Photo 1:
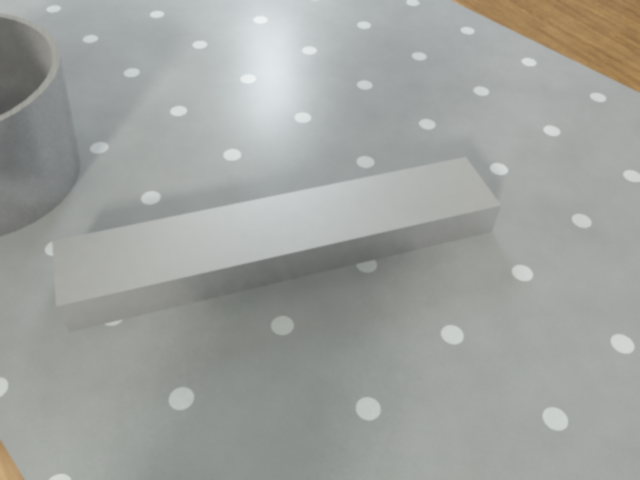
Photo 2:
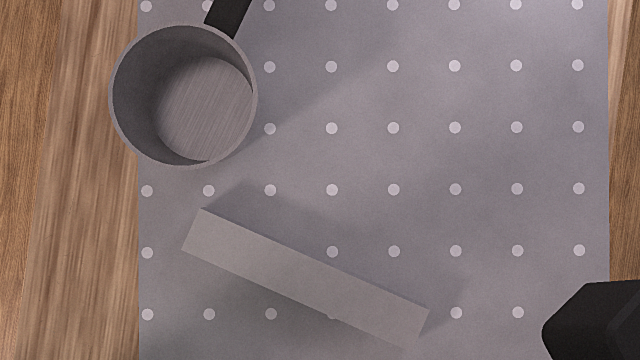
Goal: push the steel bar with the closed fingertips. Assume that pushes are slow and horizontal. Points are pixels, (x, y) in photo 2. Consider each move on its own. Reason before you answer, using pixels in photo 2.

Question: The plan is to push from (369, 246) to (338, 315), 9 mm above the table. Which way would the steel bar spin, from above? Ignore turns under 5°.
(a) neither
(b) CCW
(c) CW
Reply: Center of mass: (305, 277)
Looking along the push, its line passes 39 mm left of the center of mass.
Pushing on the left turns it clockwise.
Answer: c

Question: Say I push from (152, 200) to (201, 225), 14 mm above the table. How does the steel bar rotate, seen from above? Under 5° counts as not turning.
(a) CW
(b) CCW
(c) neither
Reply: Center of mass: (305, 277)
The line of the push goes through the center of mass.
That leaves almost no lever to turn it.
Answer: c

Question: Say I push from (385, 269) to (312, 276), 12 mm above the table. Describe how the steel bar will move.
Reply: Center of mass: (305, 277)
Looking along the push, its line passes 1 mm right of the center of mass.
The fingertip meets that side 61° from head-on, so it slides along it, and the force ends up left of the center of mass.
That turns it clockwise.
Answer: It slides, and turns clockwise by about 15° (seen from above).

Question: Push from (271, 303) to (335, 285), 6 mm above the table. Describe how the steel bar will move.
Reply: Center of mass: (305, 277)
Looking along the push, its line passes 14 mm right of the center of mass.
Pushing on the right turns it counterclockwise.
Answer: It slides, and turns counterclockwise by about 10° (seen from above).

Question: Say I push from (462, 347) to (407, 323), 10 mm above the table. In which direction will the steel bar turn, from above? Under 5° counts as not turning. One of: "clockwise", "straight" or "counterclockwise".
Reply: Center of mass: (305, 277)
The line of the push goes through the center of mass.
That leaves almost no lever to turn it.
Answer: straight

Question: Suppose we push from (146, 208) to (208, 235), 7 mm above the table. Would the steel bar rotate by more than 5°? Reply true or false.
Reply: Center of mass: (305, 277)
The line of the push goes through the center of mass.
That leaves almost no lever to turn it.
Answer: false

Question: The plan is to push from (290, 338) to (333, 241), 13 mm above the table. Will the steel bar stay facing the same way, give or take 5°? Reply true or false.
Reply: Center of mass: (305, 277)
Looking along the push, its line passes 9 mm right of the center of mass.
Pushing on the right turns it counterclockwise.
Answer: false

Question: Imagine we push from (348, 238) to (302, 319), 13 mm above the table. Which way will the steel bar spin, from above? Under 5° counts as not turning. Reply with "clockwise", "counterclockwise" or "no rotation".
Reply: Center of mass: (305, 277)
Looking along the push, its line passes 15 mm left of the center of mass.
Pushing on the left turns it clockwise.
Answer: clockwise
